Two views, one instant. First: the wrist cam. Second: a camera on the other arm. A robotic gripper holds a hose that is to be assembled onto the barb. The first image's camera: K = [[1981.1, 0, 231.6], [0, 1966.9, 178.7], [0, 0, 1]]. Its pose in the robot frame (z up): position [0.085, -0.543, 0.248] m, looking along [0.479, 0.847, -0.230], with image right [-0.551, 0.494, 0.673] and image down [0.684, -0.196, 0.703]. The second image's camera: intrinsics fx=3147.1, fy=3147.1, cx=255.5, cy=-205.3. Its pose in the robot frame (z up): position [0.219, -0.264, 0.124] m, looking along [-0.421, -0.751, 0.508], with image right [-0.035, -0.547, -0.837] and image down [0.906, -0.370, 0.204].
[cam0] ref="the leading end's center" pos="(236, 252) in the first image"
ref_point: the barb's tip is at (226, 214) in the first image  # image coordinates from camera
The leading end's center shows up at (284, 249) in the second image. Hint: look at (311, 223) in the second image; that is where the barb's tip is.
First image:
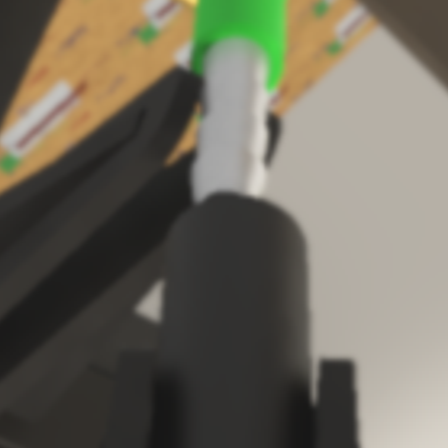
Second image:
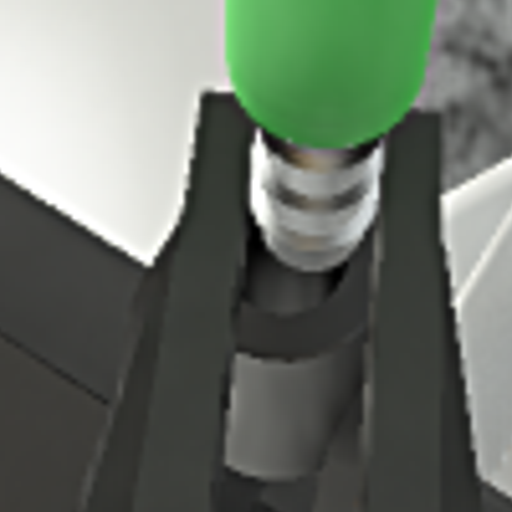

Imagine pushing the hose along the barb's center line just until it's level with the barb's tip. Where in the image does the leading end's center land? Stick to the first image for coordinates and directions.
(238, 224)
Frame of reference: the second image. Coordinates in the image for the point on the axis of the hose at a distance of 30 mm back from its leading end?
(277, 367)
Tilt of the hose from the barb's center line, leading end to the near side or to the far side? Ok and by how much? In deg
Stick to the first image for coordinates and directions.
Far side, 2°
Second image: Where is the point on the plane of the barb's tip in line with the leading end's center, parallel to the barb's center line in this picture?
(285, 226)
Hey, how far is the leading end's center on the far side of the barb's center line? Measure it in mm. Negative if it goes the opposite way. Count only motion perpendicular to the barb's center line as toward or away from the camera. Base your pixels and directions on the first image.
0.9
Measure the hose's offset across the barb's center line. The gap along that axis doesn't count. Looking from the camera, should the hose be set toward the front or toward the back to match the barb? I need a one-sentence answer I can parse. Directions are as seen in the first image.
It should be set toward the front.
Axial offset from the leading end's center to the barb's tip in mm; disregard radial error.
4.2 mm
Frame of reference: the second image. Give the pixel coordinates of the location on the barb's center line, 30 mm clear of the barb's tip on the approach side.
(299, 368)
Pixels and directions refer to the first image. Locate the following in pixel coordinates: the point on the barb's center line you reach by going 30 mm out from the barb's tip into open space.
(209, 445)
